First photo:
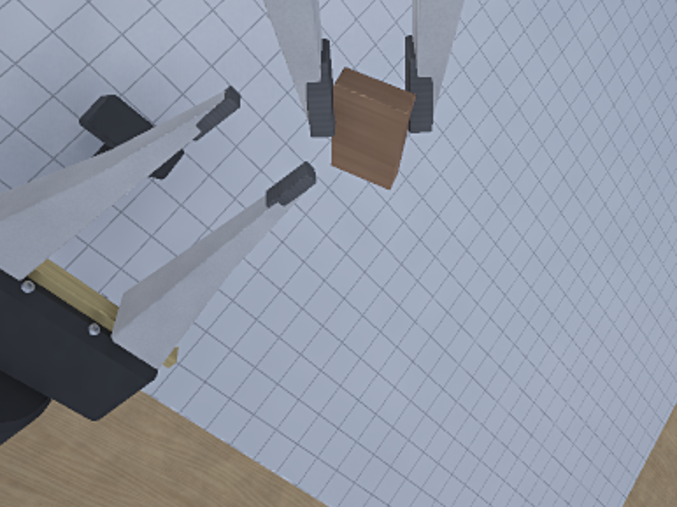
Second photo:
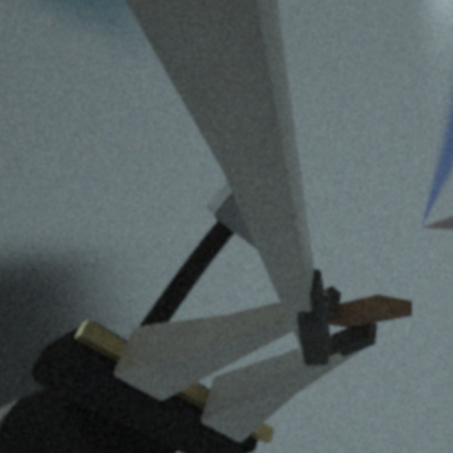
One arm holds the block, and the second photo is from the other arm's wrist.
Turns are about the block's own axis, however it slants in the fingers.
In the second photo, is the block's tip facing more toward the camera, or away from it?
Toward
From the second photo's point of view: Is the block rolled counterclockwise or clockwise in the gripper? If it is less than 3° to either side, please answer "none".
Counterclockwise
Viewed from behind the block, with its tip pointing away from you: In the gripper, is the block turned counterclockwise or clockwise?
Clockwise
